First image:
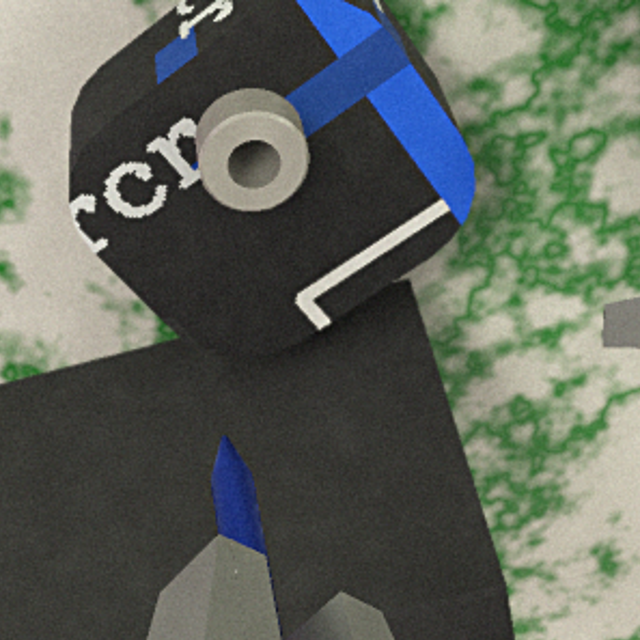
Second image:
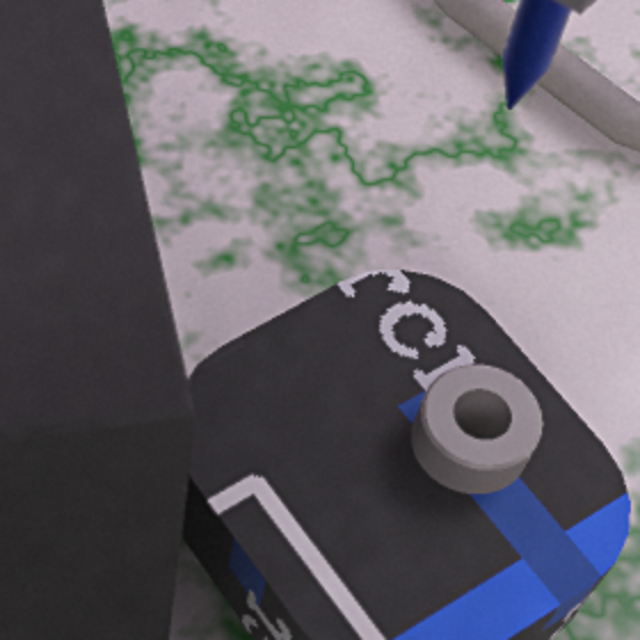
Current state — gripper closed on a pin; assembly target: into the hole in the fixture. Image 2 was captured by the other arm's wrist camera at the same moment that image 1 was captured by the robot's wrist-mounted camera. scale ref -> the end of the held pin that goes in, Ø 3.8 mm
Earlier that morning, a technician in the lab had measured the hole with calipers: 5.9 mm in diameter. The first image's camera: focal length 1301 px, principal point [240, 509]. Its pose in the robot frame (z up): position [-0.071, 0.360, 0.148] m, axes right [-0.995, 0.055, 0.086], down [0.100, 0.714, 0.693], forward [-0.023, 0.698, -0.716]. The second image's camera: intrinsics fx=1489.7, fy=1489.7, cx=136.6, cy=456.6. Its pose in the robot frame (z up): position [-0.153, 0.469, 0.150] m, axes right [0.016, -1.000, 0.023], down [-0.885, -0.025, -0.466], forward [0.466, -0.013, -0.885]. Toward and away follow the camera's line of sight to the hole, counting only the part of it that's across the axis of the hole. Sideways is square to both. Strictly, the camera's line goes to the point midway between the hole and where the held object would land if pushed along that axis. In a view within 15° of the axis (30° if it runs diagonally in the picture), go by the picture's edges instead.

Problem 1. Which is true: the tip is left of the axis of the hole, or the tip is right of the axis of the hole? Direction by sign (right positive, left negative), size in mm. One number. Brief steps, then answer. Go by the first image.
Tip at [224, 437], hole at [254, 164]
Gap along the axis ≈ 37.8 mm
Pushed straight in, it lands at [198, 217]
Its miss has a component of 63.0 px left
Scale that way ≈ 9.03 px/mm
Offset = 63.0 / 9.03 = 7.0 mm
Final answer: -7.0

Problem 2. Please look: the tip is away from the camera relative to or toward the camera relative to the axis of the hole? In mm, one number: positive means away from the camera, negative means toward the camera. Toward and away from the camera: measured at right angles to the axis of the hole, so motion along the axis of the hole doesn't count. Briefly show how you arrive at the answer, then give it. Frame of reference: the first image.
The first image: tip at [224, 437], hole at [254, 164]
The second image: tip at [509, 106], hole at [482, 414]
Let g be the gap along the axis, d the offset away from the first image's camera, and s the offset to the right in the first image
s ≈ -7.0 mm
In the first image it looks 23.2 mm out along the axis: 0.5 g + 0.87 d + 0.04 s = 23.2
In the second image it looks 23.1 mm out along the axis: 0.54 g - 0.43 d - 0.73 s = 23.1
Solving: g = 37.6 mm, d = 5.4 mm
Final answer: 5.4

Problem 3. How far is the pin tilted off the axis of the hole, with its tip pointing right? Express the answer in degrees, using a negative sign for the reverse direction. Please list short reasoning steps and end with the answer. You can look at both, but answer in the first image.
Tip at [224, 437]
10 mm back along its center line: [237, 514]
If it were straight, that would be at [233, 513]
The difference has a component of 3.9 px right
At about 11.62 px/mm, that's 3.9 / 11.62 = 0.3 mm
Its back end leans asin(0.3 / 10) = 2° that way, so its tip points left
Final answer: -2

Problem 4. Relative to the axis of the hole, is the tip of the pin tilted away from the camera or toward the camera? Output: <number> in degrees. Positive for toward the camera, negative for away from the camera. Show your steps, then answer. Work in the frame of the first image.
If it were straight, the pin would be seen about 41° from end-on
It's seen about 42° from end-on
Its back end leans 42 - 41 = 1° away from the camera, so its tip points toward the camera
Final answer: 1
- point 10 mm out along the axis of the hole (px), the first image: [263, 213]
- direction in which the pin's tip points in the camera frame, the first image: [-0.12, -0.70, 0.70]
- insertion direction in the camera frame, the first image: [-0.09, -0.69, 0.72]
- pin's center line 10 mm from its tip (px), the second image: [541, 18]
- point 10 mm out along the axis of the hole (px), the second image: [506, 362]
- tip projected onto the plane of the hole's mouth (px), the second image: [418, 356]

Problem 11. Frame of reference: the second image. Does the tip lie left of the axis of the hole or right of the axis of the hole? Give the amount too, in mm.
left, 8.0 mm

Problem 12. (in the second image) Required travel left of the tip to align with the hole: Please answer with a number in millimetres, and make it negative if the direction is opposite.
-8.0
